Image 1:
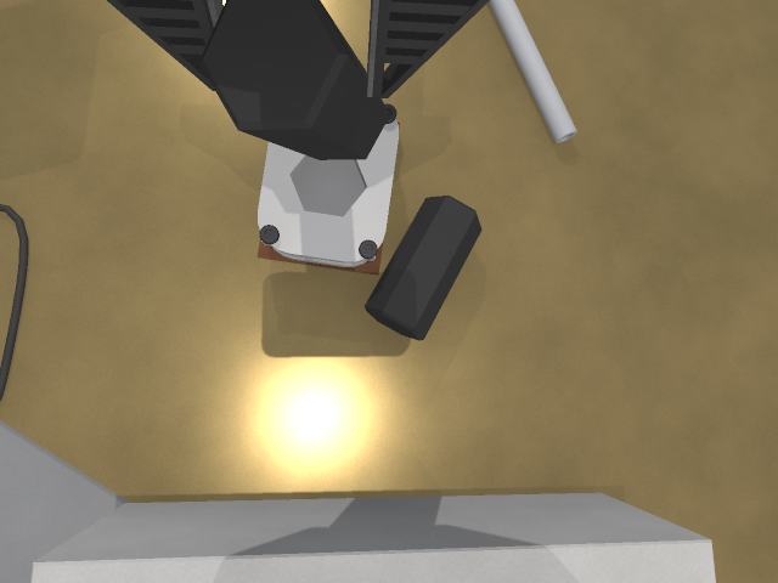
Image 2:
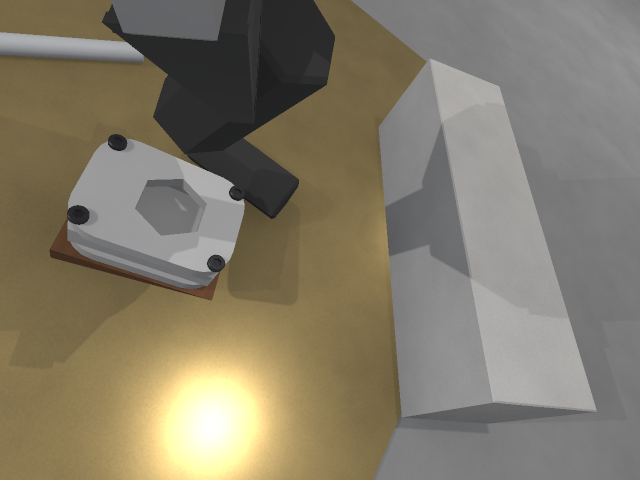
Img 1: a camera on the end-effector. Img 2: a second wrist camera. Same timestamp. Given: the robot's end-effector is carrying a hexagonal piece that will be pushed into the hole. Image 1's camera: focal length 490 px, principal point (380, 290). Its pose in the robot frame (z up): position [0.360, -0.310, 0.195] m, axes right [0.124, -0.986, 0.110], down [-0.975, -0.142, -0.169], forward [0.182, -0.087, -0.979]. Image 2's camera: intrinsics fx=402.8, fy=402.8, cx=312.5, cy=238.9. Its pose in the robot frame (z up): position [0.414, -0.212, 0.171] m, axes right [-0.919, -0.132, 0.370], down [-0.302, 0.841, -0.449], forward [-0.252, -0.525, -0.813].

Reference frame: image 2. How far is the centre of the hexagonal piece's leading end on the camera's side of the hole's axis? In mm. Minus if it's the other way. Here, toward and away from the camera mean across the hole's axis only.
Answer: -3.6
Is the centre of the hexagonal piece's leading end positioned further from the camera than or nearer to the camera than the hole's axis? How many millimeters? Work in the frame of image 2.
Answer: Further, 3.6 mm
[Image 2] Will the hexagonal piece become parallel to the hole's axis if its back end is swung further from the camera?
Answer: Yes
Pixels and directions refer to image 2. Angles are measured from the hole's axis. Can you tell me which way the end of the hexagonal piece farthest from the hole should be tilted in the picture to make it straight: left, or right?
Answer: Left
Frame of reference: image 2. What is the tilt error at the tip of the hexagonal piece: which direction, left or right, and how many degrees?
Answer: Left, 14°
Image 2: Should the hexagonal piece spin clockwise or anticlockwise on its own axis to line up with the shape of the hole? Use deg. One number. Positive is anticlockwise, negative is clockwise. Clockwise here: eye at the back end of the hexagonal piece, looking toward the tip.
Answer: -7
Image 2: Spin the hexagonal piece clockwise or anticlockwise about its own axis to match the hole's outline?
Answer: Clockwise
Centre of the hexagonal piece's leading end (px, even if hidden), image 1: (343, 117)
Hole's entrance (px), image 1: (328, 180)
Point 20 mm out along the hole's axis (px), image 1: (328, 164)
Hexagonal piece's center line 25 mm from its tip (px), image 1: (317, 95)
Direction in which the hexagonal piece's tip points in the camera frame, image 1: [0.15, -0.16, 0.98]
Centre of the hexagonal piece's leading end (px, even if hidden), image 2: (193, 117)
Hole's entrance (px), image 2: (172, 206)
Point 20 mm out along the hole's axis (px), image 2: (184, 180)
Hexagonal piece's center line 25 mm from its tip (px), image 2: (231, 84)
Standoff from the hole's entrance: 47.7 mm
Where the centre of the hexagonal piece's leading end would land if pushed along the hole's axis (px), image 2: (163, 193)
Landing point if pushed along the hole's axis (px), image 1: (340, 169)
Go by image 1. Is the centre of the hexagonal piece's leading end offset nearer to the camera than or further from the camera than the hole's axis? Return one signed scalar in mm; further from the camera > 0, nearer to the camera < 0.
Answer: 4.4
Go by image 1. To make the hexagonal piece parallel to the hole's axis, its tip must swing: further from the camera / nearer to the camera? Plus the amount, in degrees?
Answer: Nearer, 12°
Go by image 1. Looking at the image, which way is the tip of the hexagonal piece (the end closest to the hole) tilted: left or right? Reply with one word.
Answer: right
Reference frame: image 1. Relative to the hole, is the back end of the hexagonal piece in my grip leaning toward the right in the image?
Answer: No
